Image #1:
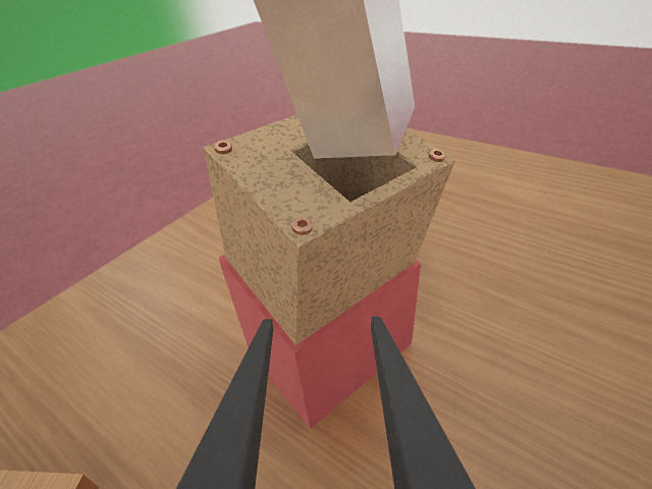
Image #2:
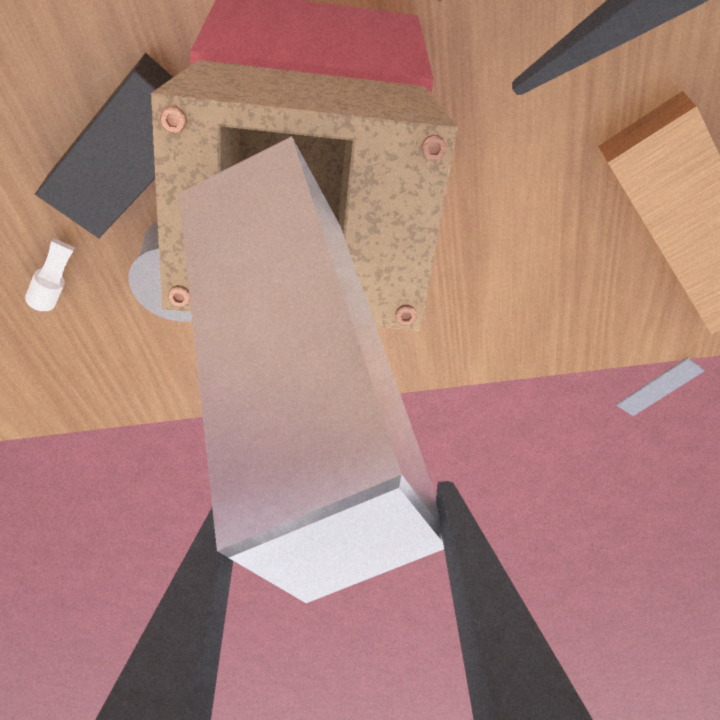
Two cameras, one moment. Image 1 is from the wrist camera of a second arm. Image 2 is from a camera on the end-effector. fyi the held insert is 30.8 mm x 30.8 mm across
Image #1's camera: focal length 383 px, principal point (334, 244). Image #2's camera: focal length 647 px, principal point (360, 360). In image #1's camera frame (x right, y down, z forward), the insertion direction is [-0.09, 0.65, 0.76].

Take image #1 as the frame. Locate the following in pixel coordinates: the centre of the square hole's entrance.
(354, 158)
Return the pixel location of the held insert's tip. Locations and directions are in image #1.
(366, 134)
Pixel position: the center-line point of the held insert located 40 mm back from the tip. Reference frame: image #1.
(336, 19)
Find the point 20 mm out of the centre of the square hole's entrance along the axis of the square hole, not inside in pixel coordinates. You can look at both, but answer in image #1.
(361, 111)
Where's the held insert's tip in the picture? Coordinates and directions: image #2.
(263, 208)
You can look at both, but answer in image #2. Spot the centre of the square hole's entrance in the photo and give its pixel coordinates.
(283, 198)
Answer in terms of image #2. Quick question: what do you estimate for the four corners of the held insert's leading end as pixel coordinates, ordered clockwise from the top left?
(185, 192), (288, 140), (333, 222), (242, 266)
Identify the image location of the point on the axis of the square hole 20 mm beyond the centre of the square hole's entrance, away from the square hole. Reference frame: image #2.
(278, 224)
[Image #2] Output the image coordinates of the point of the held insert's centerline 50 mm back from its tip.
(298, 350)
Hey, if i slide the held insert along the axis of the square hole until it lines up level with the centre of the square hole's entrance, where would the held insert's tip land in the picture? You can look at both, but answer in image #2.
(266, 197)
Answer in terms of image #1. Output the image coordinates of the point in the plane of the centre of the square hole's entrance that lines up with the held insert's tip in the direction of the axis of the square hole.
(362, 154)
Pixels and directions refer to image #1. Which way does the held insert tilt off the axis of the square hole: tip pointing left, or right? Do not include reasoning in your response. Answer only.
right
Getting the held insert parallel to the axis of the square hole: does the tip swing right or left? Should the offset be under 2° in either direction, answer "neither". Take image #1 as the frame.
left
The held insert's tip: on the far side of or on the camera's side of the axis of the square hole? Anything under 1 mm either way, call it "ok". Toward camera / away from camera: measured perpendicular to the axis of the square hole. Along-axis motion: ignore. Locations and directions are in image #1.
far side
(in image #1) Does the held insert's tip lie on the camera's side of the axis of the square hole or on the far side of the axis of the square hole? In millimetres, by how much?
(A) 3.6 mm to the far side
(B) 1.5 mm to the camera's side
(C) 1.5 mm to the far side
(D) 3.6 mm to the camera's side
A
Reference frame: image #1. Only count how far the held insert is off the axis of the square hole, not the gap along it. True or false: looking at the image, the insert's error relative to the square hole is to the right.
True
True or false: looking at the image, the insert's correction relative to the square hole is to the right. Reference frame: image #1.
False
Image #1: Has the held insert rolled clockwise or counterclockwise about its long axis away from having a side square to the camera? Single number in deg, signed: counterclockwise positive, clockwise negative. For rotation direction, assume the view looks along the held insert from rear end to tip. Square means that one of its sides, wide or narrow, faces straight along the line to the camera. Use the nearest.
-24
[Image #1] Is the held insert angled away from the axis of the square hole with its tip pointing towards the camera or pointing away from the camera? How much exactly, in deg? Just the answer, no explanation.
towards, 1°
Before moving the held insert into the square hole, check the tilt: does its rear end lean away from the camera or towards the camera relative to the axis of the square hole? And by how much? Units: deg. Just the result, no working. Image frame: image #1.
away, 1°
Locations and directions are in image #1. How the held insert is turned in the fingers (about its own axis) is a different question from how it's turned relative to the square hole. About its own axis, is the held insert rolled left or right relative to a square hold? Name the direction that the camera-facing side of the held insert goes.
right
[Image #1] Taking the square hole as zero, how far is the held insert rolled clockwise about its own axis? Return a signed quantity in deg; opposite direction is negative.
-30
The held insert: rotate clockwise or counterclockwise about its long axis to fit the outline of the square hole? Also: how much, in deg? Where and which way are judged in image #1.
clockwise, 30°
